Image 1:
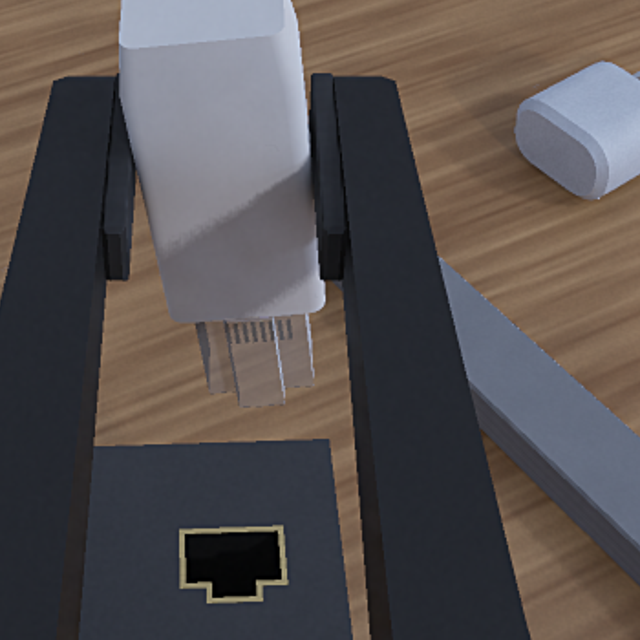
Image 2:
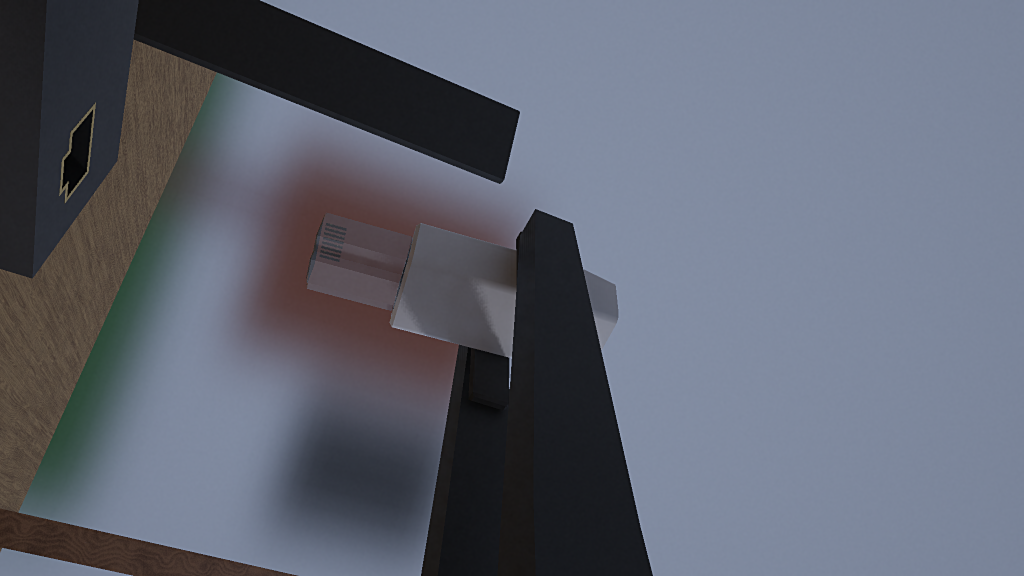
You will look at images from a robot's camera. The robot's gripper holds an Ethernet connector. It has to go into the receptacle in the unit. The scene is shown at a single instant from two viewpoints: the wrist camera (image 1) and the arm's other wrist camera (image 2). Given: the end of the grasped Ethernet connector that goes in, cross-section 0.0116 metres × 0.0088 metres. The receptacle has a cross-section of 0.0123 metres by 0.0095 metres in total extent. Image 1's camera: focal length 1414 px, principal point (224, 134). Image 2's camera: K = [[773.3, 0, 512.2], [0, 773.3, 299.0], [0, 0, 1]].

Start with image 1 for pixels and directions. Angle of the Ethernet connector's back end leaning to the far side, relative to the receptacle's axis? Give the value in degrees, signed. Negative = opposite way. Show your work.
If it were straight, the Ethernet connector would be seen about 40° from end-on
It's seen about 38° from end-on
Its back end leans 40 - 38 = 2° to the near side, so its leading end points to the far side
Answer: -2

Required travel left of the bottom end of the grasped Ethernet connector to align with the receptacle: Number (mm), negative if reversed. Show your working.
Leading end at (261, 367), receptacle at (232, 556)
Gap along the axis ≈ 37.3 mm
Pushed straight in, it lands at (256, 555)
Its miss has a component of 23.8 px right
Scale that way ≈ 7.74 px/mm
Offset = 23.8 / 7.74 = 3.1 mm
Answer: 3.1

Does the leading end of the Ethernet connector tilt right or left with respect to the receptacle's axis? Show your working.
Leading end at (261, 367)
50 mm back along its center line: (203, 17)
If it were straight, that would be at (270, 1)
The difference has a component of 66.6 px left
At about 11.27 px/mm, that's 66.6 / 11.27 = 5.9 mm
Its back end leans asin(5.9 / 50) = 7° that way, so its leading end points right
Answer: right

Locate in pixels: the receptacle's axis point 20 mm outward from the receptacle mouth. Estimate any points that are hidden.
(233, 462)

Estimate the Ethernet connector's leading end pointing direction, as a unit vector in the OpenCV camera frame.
[0.12, 0.73, 0.67]

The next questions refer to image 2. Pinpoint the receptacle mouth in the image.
(79, 153)

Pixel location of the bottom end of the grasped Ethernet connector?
(315, 250)

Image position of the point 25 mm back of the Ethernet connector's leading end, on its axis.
(459, 289)

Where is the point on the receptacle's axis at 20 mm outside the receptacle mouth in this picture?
(213, 200)

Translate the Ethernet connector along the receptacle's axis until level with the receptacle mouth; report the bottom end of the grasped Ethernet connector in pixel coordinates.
(78, 169)

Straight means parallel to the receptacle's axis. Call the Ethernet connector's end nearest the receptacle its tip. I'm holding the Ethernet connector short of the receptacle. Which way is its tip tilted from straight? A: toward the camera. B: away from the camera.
B

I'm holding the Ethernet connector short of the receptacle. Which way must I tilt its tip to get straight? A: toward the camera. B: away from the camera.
A

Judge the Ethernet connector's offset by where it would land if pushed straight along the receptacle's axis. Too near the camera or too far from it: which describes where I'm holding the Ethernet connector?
Too far from it.

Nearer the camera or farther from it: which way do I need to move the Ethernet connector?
Nearer the camera.
